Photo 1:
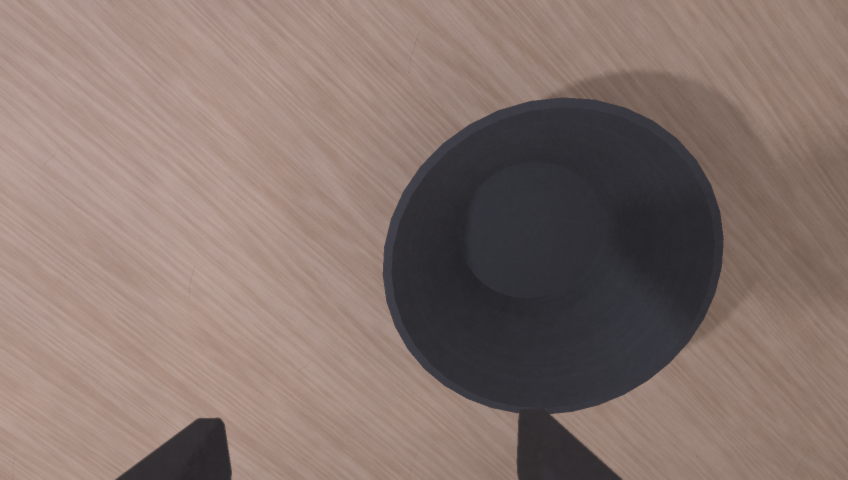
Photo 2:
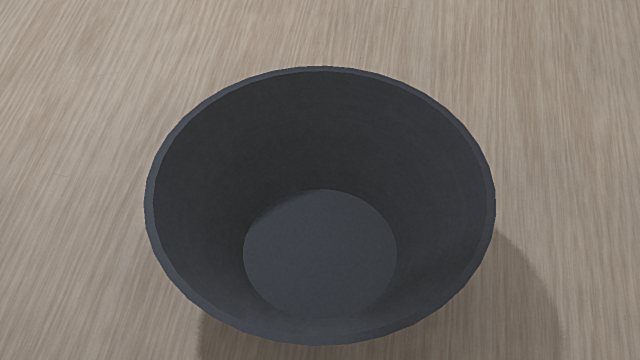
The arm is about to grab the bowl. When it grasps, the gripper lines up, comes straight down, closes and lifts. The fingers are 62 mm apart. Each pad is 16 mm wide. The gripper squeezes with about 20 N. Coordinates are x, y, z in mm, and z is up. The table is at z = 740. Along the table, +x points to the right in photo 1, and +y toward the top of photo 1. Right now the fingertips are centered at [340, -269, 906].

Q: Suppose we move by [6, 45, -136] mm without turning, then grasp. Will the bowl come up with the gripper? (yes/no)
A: no

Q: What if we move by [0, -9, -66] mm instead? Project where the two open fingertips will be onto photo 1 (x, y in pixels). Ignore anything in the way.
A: [286, 336] and [481, 331]

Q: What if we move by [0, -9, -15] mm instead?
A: [249, 437] and [505, 430]

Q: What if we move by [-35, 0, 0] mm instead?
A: [64, 450] and [356, 441]

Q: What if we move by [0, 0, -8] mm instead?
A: [238, 424] and [511, 417]

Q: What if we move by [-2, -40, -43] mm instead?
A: [276, 463] and [482, 457]

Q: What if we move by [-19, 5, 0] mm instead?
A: [135, 430] and [429, 421]
